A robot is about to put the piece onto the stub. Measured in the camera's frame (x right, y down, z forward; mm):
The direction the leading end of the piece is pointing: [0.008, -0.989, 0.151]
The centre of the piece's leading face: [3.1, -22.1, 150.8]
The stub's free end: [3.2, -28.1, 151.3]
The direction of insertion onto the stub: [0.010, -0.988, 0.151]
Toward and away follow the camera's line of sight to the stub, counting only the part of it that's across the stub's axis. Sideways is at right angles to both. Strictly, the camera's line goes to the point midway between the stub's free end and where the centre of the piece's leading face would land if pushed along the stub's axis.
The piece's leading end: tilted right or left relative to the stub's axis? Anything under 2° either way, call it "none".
none
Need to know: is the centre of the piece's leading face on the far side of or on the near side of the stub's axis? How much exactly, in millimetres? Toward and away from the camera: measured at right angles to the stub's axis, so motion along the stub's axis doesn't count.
0 mm
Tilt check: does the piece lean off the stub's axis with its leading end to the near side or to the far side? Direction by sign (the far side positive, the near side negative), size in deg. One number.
0
